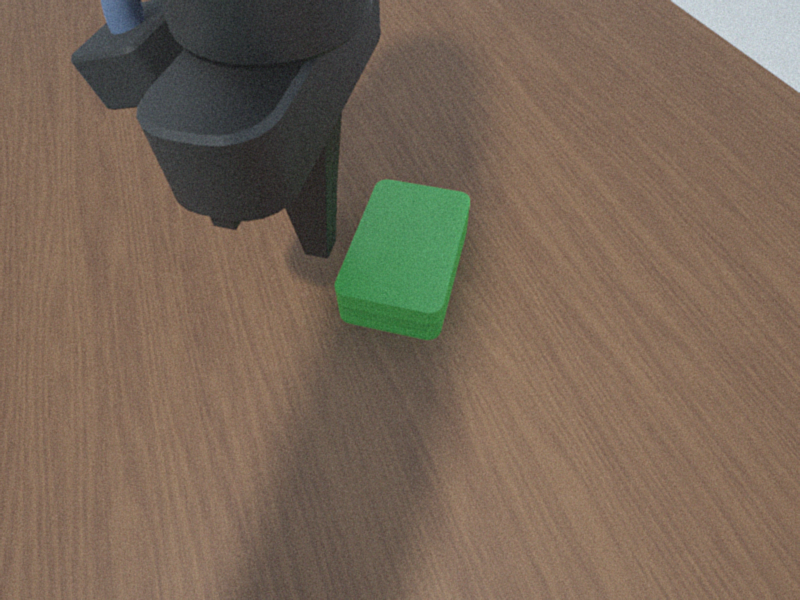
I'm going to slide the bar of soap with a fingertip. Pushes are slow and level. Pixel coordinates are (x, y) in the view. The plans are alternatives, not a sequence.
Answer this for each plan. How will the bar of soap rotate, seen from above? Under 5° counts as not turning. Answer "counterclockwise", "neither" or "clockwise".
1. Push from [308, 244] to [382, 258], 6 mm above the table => neither
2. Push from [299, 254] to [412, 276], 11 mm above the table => counterclockwise
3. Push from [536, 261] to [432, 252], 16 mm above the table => neither
